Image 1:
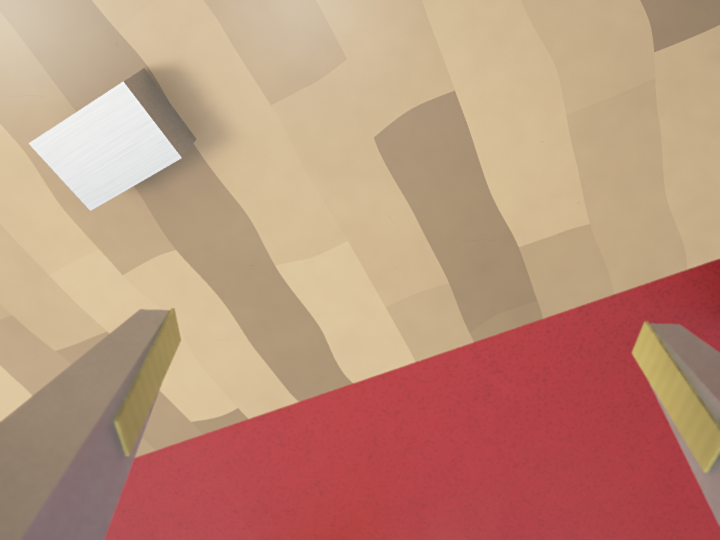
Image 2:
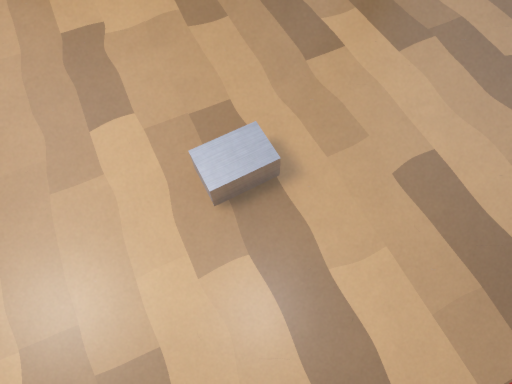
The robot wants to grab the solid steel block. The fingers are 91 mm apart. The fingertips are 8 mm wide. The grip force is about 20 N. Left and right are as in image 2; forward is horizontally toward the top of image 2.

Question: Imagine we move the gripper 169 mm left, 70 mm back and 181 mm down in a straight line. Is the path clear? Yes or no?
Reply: Yes
